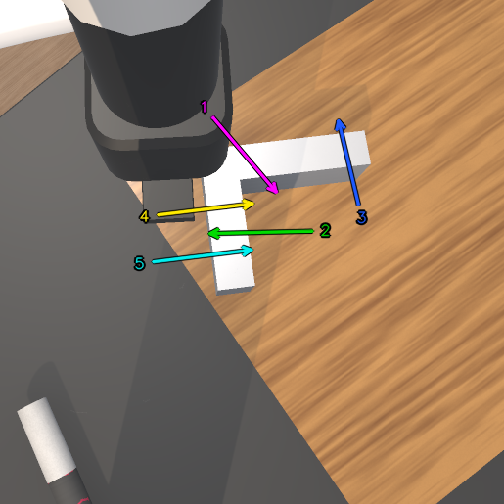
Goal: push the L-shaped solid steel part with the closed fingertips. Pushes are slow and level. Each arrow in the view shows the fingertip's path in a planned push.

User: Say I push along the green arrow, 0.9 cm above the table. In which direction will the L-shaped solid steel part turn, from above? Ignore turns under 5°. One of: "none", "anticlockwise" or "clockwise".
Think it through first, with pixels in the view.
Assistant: The push goes from [312, 231] to [210, 233].
In the view, it goes mostly left.
The center of mass is at [260, 193].
The push's line passes below the center of mass.
Pushing left, below the center of mass, turns it clockwise.
Answer: clockwise
